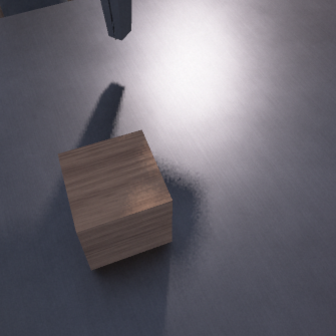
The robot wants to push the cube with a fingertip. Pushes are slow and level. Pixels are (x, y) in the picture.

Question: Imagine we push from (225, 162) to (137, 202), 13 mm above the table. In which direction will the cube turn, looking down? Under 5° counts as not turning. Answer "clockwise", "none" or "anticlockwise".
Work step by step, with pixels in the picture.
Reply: In the picture, it goes mostly left.
The center of mass is at (116, 199). Projected to the push's height, it's at (118, 208).
The push's line passes through the center of mass.
Pushing left, through the center of mass, slides it with almost no turn.
Answer: none
